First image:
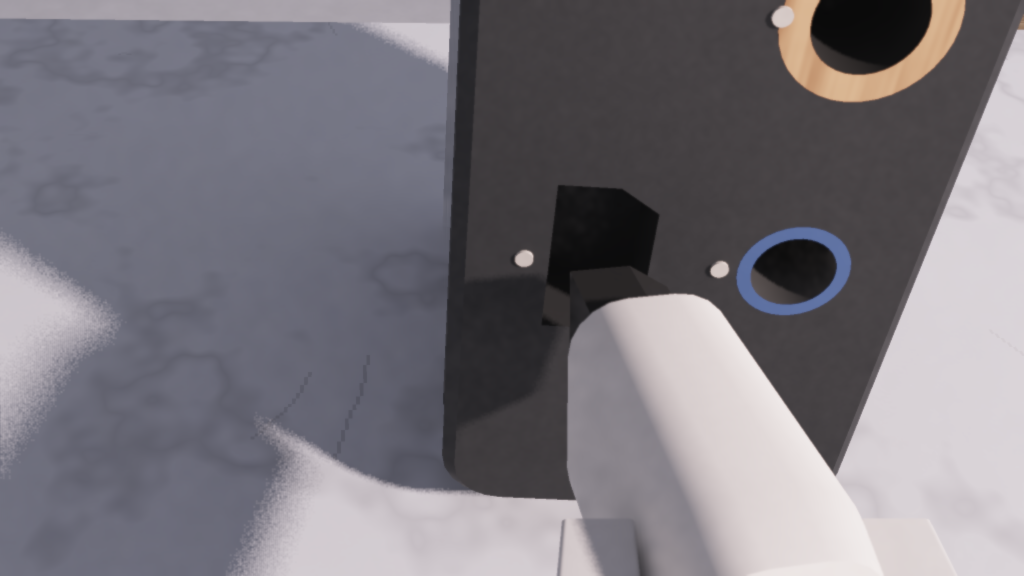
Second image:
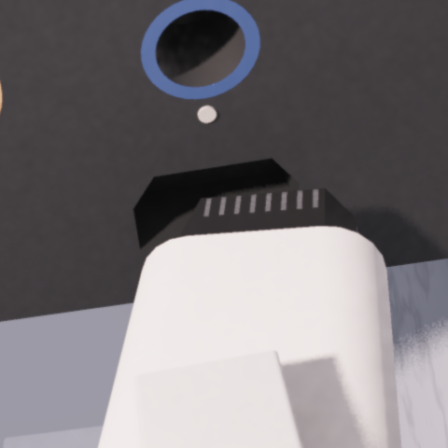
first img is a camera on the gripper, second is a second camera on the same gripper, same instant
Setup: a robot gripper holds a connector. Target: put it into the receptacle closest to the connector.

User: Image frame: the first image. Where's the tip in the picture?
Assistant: (616, 344)
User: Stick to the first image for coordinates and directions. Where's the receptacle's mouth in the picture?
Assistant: (599, 261)
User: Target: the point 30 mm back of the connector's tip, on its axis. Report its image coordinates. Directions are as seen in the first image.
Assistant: (704, 524)
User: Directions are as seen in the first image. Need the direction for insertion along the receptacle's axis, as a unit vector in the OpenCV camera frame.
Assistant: [0.00, -0.64, 0.77]
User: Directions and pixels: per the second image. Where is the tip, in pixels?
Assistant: (267, 231)
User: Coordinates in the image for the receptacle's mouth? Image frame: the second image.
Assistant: (216, 203)
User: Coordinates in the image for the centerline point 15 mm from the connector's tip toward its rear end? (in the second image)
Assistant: (261, 314)
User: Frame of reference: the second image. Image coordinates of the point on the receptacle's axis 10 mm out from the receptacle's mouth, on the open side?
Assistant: (229, 259)
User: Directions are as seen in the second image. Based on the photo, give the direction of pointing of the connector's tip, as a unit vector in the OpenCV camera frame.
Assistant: [0.24, -0.54, 0.80]
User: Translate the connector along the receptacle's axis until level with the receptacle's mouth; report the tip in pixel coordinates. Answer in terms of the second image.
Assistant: (254, 185)
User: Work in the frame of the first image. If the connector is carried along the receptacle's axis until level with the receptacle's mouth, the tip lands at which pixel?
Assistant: (611, 294)
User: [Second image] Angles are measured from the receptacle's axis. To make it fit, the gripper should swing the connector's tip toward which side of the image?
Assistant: Left
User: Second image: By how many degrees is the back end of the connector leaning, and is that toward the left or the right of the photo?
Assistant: 11°, toward the left.
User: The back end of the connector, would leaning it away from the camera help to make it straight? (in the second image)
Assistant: Yes
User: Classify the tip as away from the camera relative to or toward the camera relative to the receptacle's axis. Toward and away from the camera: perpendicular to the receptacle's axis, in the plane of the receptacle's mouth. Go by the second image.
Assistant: toward
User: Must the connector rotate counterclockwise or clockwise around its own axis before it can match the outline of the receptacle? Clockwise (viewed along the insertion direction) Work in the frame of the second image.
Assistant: clockwise
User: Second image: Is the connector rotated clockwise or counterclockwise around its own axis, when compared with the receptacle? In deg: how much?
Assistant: counterclockwise, 4°
